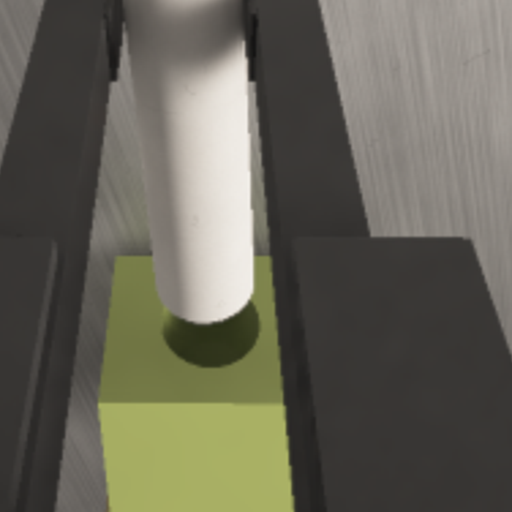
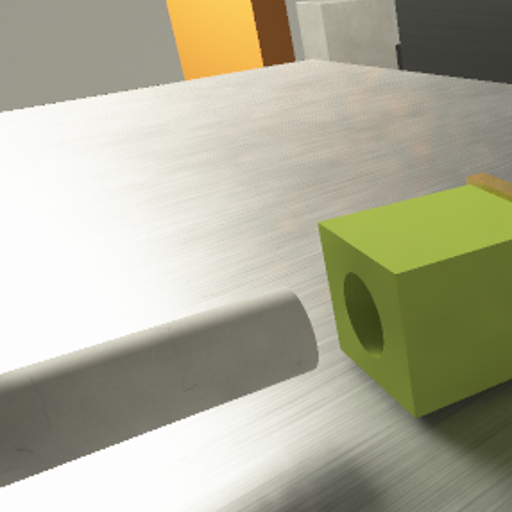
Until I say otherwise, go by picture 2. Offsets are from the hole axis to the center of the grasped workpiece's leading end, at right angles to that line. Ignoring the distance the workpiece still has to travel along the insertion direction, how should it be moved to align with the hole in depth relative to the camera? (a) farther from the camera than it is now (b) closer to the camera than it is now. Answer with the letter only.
a
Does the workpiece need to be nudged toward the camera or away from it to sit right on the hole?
Away from it
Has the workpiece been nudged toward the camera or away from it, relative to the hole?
Toward it
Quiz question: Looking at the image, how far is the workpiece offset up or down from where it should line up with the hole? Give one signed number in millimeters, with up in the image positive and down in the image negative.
+2.0 mm
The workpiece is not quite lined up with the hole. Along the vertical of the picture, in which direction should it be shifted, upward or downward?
Downward
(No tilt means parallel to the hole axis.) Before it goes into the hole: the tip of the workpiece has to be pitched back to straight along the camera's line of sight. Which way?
Toward the lens
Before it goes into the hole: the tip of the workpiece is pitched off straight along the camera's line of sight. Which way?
Away from the lens
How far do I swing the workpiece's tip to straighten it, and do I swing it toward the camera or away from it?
2°, toward the camera
